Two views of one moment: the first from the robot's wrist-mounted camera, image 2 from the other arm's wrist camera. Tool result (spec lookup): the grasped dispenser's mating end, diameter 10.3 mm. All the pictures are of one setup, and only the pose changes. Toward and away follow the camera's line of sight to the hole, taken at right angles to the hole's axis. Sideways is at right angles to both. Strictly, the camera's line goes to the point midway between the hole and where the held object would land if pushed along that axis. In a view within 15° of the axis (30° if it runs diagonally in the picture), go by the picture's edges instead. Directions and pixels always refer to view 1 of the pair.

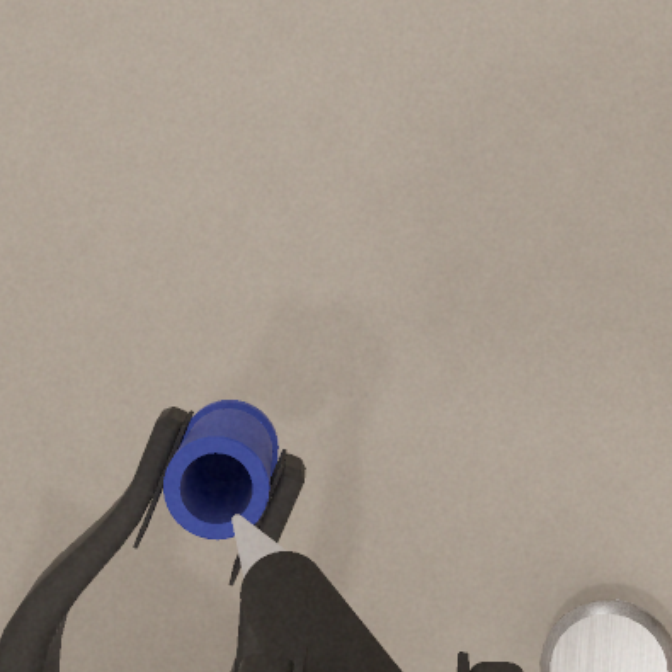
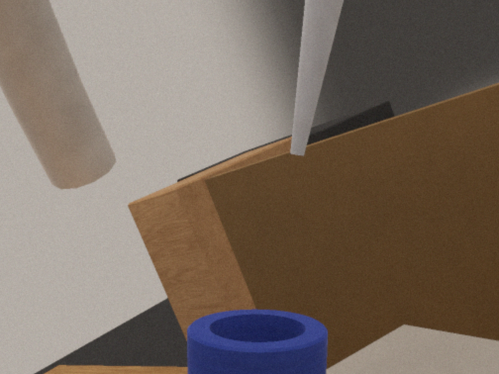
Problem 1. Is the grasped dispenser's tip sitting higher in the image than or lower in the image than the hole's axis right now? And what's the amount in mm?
lower, 1.3 mm
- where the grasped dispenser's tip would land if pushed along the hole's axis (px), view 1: x=242, y=494
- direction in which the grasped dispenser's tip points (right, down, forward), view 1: [-0.24, -0.17, 0.96]
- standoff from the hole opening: 27.1 mm

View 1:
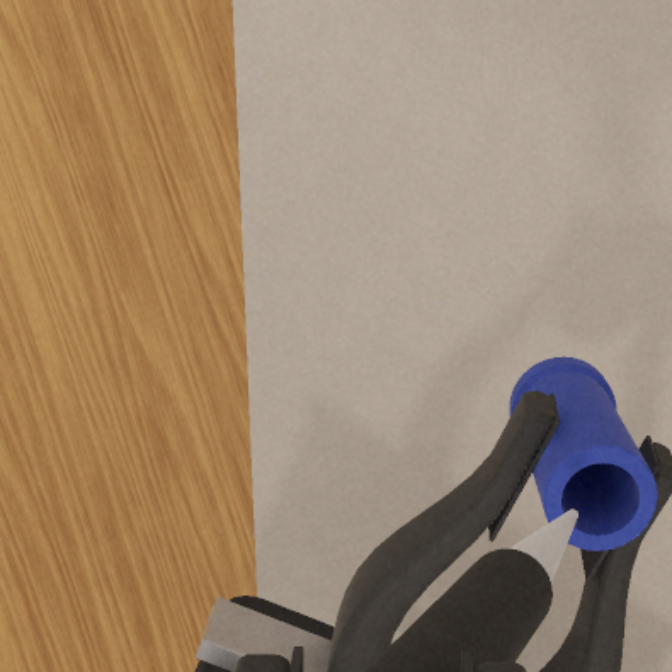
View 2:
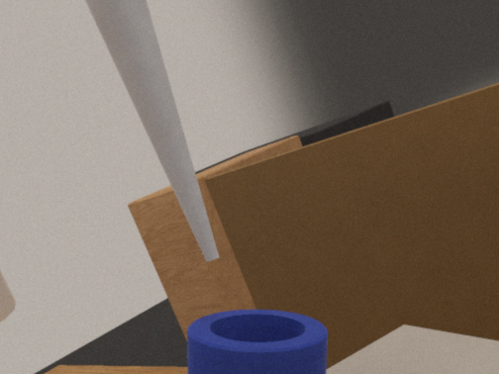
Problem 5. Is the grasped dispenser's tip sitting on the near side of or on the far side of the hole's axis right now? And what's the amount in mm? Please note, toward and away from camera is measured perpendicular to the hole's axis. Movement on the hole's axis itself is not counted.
near side, 4.1 mm
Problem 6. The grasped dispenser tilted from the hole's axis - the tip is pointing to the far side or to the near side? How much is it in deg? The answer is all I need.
far side, 16°
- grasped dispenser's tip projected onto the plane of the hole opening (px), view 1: x=565, y=492
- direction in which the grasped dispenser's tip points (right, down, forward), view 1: [0.32, -0.18, 0.93]
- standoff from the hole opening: 11.3 mm

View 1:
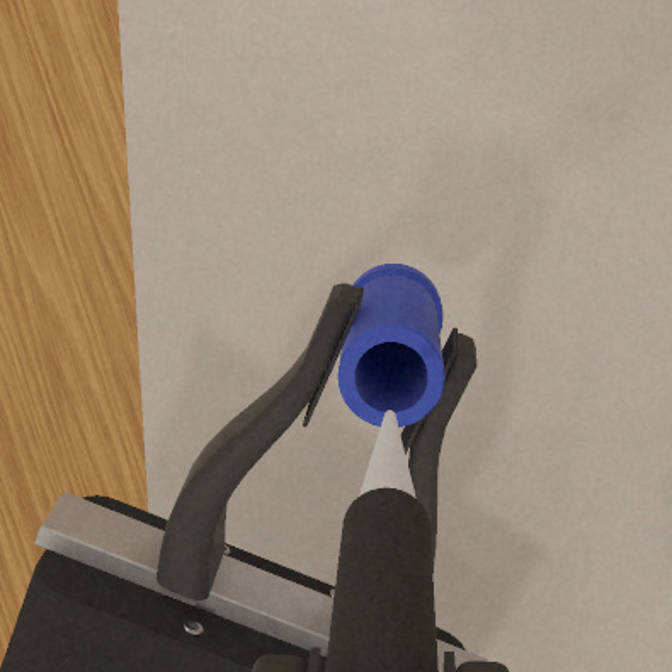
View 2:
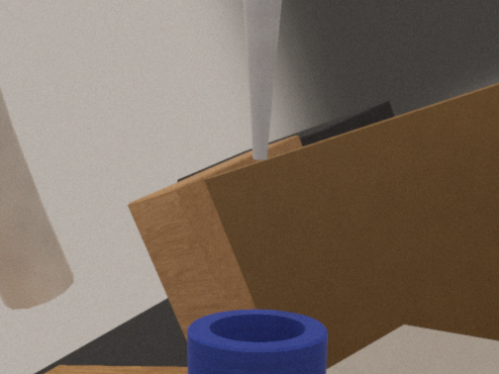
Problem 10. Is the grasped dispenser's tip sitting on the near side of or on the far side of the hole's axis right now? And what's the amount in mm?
0.0 mm
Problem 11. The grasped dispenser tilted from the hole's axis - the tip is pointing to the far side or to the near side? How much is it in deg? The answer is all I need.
0°
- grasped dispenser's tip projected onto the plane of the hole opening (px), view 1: x=391, y=377
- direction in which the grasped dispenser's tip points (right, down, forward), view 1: [0.02, -0.36, 0.93]
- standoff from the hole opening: 26.4 mm

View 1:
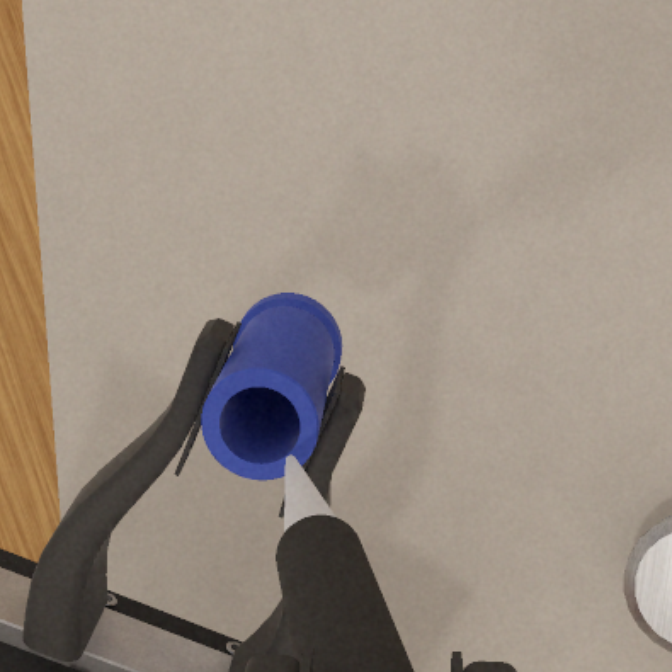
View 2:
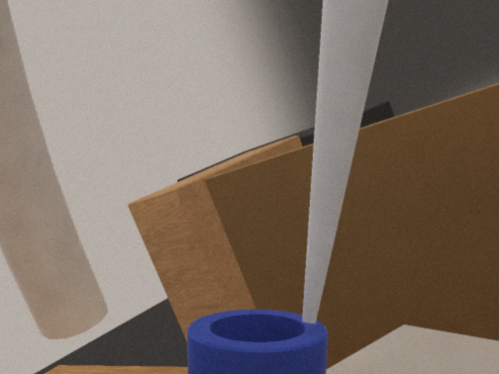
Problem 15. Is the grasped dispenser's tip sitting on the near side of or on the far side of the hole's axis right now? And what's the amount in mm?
far side, 4.1 mm
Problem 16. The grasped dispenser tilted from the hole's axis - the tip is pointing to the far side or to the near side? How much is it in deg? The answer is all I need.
far side, 7°
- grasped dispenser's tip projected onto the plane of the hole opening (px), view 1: x=291, y=457
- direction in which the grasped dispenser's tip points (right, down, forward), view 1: [-0.15, -0.28, 0.95]
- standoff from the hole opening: 2.0 mm

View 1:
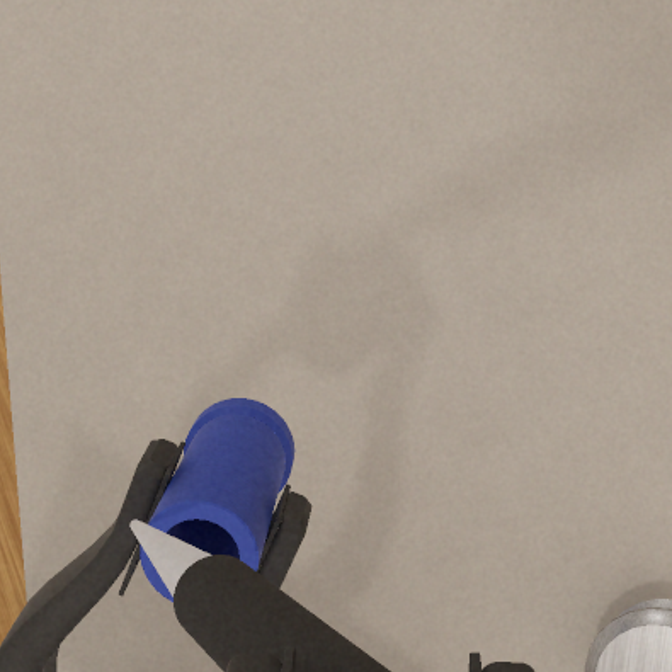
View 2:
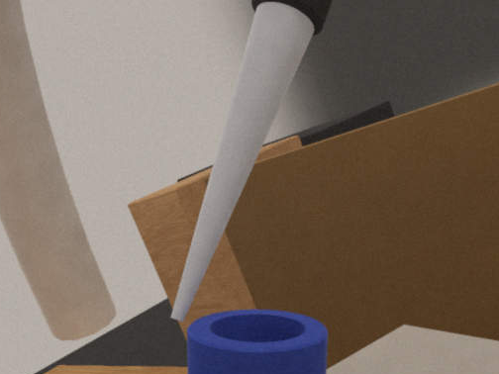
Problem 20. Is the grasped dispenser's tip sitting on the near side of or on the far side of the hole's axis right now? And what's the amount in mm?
near side, 0.9 mm
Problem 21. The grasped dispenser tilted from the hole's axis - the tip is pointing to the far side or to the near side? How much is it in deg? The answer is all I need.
far side, 21°
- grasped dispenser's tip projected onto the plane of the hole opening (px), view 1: x=136, y=523
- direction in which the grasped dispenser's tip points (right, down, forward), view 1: [-0.40, -0.16, 0.90]
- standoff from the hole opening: 0.6 mm

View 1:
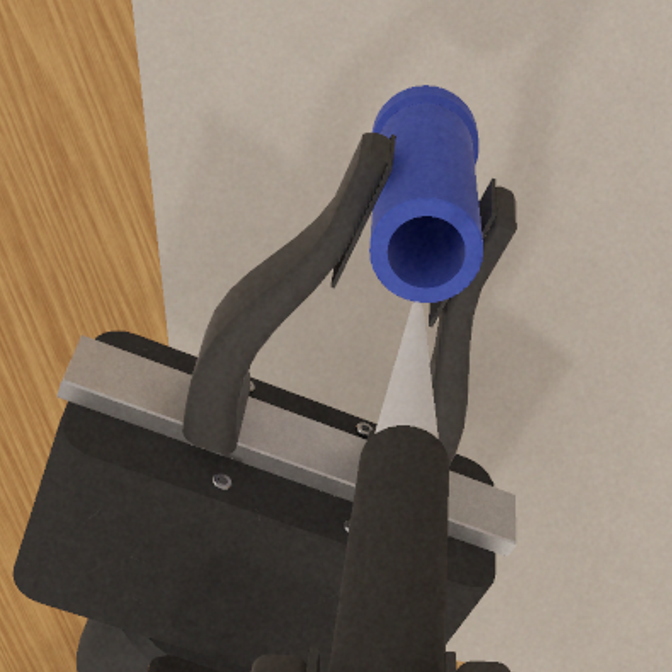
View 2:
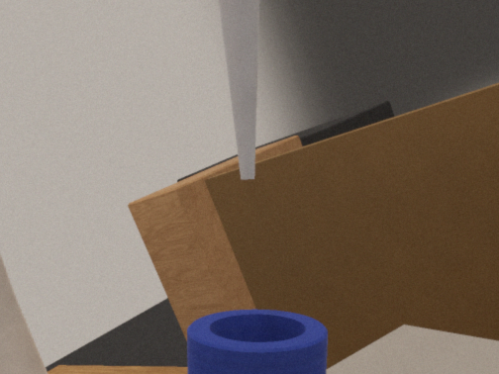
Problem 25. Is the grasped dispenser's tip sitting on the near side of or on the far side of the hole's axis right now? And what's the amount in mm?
near side, 0.5 mm
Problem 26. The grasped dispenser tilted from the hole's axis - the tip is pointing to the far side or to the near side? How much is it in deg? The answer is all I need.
far side, 4°
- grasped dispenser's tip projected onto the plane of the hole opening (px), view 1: x=417, y=250
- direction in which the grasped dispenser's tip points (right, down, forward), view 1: [0.06, -0.54, 0.84]
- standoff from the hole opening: 23.4 mm
